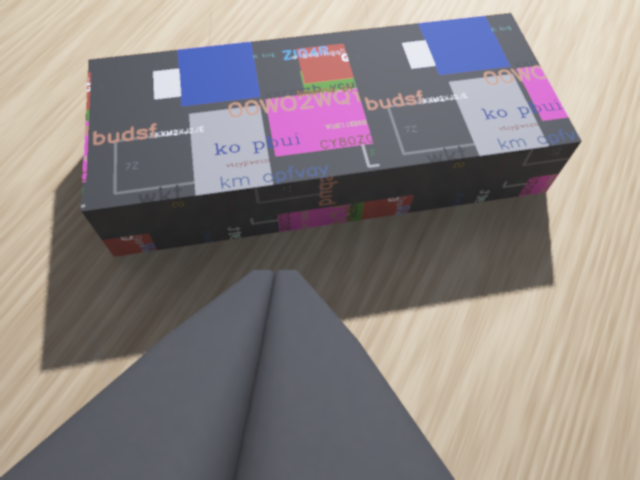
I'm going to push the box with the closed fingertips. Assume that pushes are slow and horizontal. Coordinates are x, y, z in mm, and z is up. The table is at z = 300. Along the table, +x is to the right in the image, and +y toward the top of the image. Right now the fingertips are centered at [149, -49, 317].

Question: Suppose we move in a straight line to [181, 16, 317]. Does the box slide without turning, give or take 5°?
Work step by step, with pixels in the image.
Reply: The push goes from [275, 283] to [374, 116].
In the image, it goes mostly up.
The center of mass is at [323, 127]. Projected to the push's height, it's at [324, 122].
The push's line passes right of the center of mass.
Pushing up, right of the center of mass, turns it counterclockwise.
Answer: No

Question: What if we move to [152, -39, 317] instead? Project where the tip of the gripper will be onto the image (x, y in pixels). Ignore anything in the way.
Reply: [284, 254]

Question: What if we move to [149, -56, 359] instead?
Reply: [262, 229]
